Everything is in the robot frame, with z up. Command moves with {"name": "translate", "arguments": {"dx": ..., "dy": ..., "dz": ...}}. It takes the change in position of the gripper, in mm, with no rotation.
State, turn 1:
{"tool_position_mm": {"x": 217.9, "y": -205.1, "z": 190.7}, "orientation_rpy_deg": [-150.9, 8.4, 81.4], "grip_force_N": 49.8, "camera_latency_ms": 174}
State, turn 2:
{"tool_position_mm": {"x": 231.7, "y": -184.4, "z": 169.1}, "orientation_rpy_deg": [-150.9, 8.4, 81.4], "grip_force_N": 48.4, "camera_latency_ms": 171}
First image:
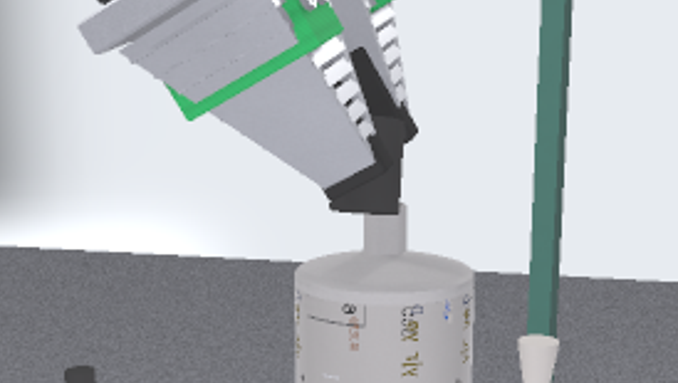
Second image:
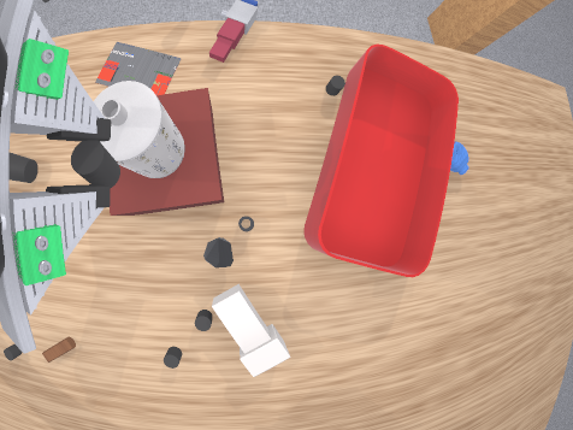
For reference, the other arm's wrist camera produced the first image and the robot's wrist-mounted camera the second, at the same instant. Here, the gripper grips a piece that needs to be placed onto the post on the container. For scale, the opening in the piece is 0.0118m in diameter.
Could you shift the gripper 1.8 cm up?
{"name": "translate", "arguments": {"dx": 0.0, "dy": 0.0, "dz": 18.0}}

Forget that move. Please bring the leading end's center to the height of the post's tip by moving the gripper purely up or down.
{"name": "translate", "arguments": {"dx": 0.0, "dy": 0.0, "dz": -3.6}}
